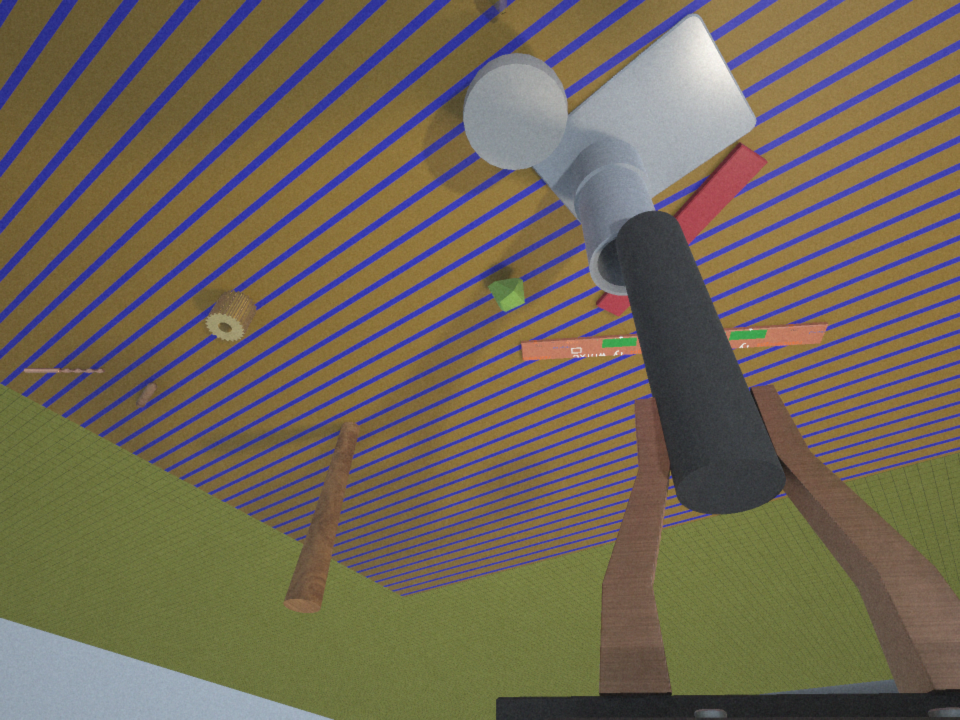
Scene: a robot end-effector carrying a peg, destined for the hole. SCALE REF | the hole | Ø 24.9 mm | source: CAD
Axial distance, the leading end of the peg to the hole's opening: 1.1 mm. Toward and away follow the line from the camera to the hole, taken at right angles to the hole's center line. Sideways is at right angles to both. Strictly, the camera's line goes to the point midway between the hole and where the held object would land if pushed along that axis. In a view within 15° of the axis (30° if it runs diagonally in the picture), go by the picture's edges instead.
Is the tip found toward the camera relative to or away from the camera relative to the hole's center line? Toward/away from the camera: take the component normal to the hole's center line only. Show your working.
Tip at (648, 239), hole at (629, 264)
Gap along the axis ≈ 1.1 mm
Pushed straight in, it lands at (647, 238)
Its miss has a component of 19.0 px toward the camera
Scale that way ≈ 2.1 px/mm
Offset = 19.0 / 2.1 = 9.0 mm
Answer: Toward
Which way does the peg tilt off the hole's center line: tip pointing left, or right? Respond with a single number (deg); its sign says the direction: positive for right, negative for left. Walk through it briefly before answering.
Tip at (648, 239)
50 mm back along its center line: (676, 326)
If it were straight, that would be at (676, 326)
The difference has a component of 0.0 px right
At about 3.4 px/mm, that's 0.0 / 3.4 = 0.0 mm
Its tail end leans asin(0.0 / 50) = 0° that way
Answer: 0
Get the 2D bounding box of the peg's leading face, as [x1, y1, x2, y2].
[615, 210, 681, 266]
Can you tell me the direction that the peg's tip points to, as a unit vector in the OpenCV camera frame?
[0.05, -0.70, 0.71]
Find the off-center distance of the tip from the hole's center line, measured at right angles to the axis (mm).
12.8 mm
